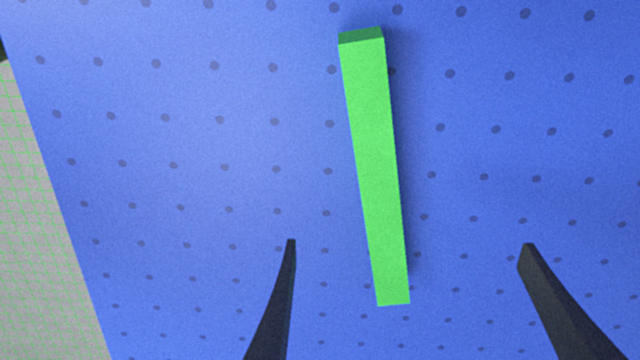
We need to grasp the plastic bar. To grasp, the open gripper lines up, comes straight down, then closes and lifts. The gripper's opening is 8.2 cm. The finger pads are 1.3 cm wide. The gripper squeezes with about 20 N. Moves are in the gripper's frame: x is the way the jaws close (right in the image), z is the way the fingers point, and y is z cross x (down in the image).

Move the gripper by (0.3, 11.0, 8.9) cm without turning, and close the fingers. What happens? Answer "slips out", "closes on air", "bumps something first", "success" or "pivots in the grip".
success

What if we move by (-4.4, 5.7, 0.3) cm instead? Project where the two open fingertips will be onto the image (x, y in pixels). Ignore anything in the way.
(202, 343) and (386, 347)

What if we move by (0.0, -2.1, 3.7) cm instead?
(301, 154) and (500, 156)

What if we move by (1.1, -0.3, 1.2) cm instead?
(325, 226) and (538, 230)

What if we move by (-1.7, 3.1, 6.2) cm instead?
(274, 218) and (431, 220)
